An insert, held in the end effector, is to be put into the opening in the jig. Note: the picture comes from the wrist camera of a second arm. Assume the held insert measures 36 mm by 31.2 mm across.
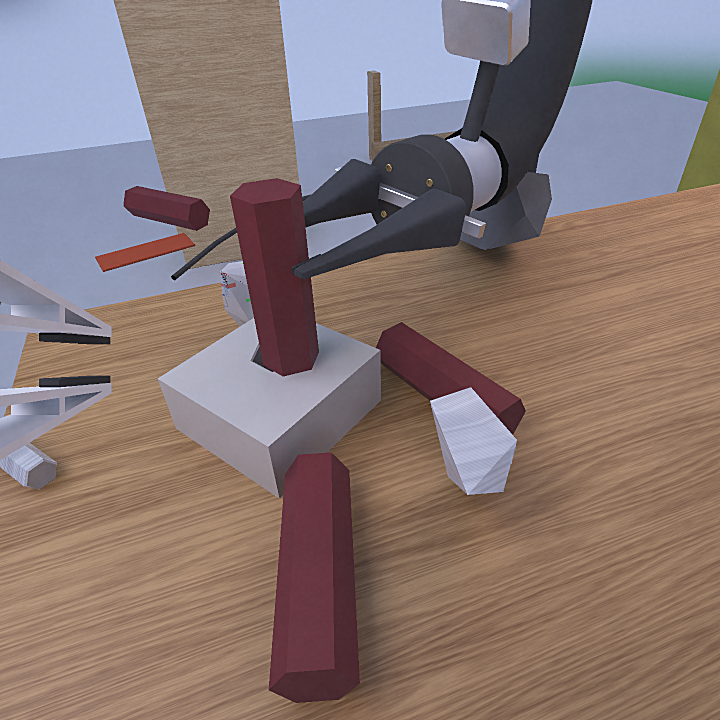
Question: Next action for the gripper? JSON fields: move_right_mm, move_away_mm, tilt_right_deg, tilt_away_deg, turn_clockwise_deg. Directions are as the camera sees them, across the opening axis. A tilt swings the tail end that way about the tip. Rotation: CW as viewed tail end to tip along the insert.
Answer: {"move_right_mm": -6.7, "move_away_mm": 8.0, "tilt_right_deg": 0, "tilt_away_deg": 0, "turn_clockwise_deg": -4}
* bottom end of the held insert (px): (291, 358)
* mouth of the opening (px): (279, 352)
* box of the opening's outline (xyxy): [253, 337, 306, 369]
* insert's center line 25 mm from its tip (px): (286, 325)
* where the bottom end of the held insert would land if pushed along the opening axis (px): (291, 358)
